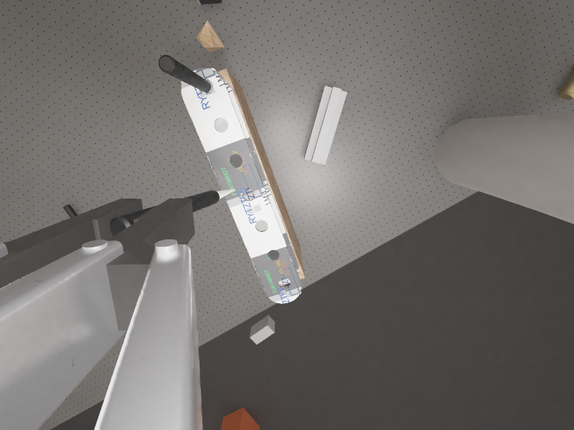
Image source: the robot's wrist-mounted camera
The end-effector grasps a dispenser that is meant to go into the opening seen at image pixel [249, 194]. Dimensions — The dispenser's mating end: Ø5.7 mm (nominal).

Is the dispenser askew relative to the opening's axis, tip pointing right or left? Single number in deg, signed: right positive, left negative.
10
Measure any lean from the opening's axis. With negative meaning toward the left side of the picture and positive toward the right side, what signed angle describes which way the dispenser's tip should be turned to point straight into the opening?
-10°
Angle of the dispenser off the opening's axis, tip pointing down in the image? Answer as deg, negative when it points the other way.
4
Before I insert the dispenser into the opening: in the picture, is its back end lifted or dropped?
Lifted
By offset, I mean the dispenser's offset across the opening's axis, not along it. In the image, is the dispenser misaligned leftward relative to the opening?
Yes
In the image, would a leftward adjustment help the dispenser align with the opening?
No
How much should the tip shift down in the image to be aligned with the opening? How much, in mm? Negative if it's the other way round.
10.6
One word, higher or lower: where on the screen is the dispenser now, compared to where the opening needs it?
higher
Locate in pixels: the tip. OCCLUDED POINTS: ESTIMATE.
(234, 189)
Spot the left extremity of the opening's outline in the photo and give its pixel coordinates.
(242, 194)
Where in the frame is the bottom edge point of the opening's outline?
(249, 201)
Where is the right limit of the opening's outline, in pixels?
(255, 194)
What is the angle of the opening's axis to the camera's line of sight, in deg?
14
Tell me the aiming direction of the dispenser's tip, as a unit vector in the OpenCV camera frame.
[0.16, -0.20, 0.97]
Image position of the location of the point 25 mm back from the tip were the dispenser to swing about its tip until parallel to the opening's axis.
(227, 197)
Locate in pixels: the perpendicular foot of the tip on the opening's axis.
(244, 204)
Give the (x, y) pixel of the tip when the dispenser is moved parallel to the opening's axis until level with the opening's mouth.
(240, 181)
